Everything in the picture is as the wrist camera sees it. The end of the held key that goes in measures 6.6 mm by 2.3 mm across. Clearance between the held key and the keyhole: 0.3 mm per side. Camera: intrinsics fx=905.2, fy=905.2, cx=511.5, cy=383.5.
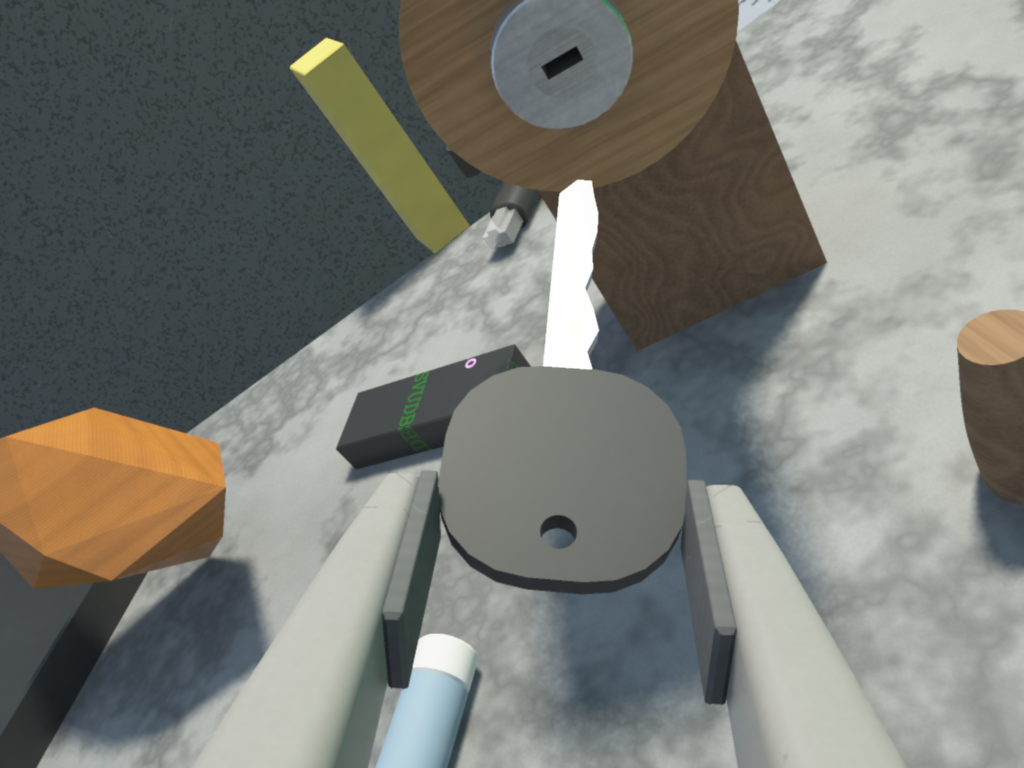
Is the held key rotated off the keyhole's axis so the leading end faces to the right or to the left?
right
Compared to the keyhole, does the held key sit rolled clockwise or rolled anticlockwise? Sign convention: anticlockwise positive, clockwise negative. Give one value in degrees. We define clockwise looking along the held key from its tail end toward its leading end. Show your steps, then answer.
Across its leading end, its midline runs from [577, 186] to [590, 187]
Matched to the keyhole, that would run from [577, 189] to [590, 184]
So it's rolled about 30° clockwise
=> -30
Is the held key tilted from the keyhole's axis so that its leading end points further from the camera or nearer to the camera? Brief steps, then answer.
If it were straight, the held key would be seen about 28° from end-on
It's seen about 42° from end-on
Its tail end leans 42 - 28 = 14° further from the camera, so its leading end points nearer to the camera
=> nearer
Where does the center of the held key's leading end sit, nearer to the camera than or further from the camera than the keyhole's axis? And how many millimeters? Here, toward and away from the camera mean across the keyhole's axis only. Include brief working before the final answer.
Leading end at [583, 186], keyhole at [562, 62]
Gap along the axis ≈ 41.9 mm
Pushed straight in, it lands at [559, 79]
Its miss has a component of 15.1 px further from the camera
Scale that way ≈ 5.49 px/mm
Offset = 15.1 / 5.49 = 2.8 mm
=> further, 2.8 mm
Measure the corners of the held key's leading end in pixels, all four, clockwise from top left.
[577, 180], [591, 181], [590, 193], [576, 192]
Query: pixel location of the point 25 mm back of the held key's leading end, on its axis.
[574, 320]
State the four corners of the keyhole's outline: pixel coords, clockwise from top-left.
[540, 66], [576, 45], [583, 59], [548, 80]
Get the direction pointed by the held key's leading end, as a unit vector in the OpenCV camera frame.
[0.10, -0.81, 0.58]
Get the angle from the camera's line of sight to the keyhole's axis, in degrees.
20°
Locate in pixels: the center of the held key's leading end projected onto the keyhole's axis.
[588, 167]
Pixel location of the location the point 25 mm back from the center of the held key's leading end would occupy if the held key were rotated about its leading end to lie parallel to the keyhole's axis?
[605, 280]
